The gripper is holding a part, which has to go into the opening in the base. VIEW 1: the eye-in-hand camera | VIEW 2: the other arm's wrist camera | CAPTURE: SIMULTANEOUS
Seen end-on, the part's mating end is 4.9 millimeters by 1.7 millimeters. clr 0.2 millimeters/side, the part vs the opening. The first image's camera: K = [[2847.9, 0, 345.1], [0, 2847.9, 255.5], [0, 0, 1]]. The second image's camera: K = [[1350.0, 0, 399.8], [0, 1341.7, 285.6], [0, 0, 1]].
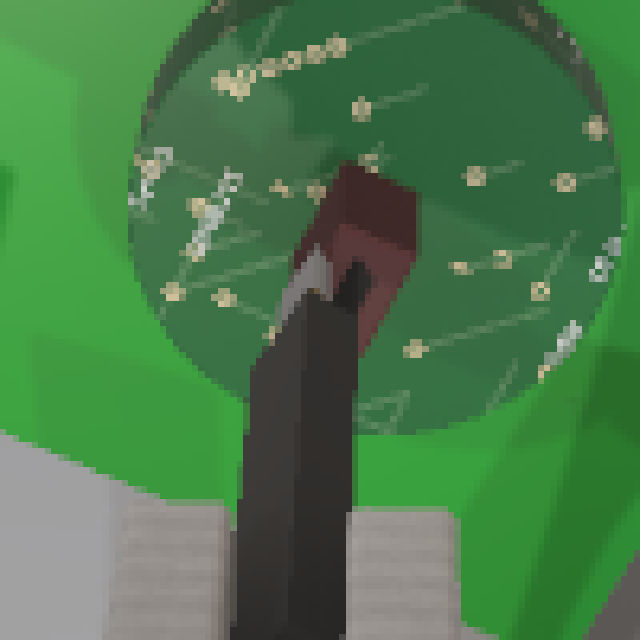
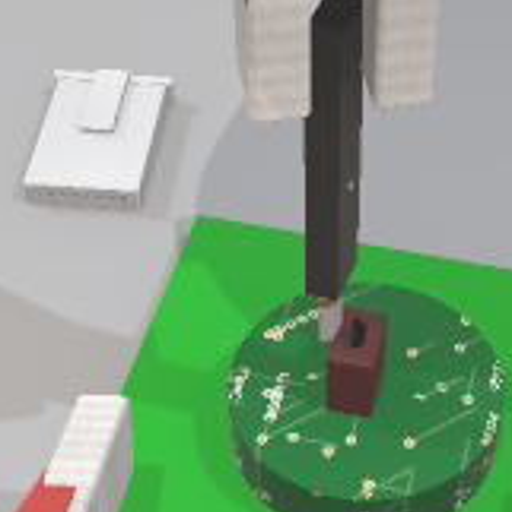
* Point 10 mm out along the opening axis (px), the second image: (359, 282)
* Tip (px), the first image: (308, 276)
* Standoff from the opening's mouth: 0.2 mm
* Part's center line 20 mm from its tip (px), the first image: (299, 417)
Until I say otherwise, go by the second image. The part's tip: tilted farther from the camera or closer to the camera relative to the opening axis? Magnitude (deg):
0 degrees
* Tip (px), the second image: (331, 329)
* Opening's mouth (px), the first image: (351, 293)
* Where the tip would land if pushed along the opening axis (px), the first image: (308, 275)
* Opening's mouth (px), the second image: (357, 334)
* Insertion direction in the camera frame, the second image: [-0.04, 0.67, 0.74]
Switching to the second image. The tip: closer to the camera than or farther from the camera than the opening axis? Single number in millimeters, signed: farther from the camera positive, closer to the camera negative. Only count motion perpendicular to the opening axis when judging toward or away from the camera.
0.7
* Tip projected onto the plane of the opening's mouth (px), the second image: (331, 330)
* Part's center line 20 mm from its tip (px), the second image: (332, 219)
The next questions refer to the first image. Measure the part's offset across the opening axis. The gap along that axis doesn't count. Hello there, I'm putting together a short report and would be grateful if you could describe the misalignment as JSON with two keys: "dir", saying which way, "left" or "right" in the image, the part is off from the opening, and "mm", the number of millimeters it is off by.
{"dir": "left", "mm": 3.1}
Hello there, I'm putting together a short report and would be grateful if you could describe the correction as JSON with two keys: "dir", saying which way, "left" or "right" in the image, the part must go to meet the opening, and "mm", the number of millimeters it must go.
{"dir": "right", "mm": 3.1}
